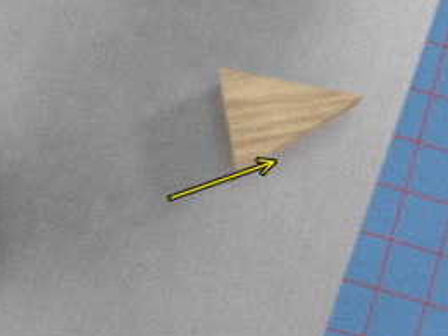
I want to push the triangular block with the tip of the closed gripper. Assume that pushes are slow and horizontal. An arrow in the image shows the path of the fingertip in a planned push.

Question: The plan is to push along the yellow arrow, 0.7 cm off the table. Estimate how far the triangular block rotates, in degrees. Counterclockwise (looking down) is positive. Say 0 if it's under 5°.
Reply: 47

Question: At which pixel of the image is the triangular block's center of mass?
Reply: (271, 117)

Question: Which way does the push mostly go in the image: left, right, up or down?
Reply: right

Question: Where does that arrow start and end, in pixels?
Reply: From (170, 198) to (273, 162)
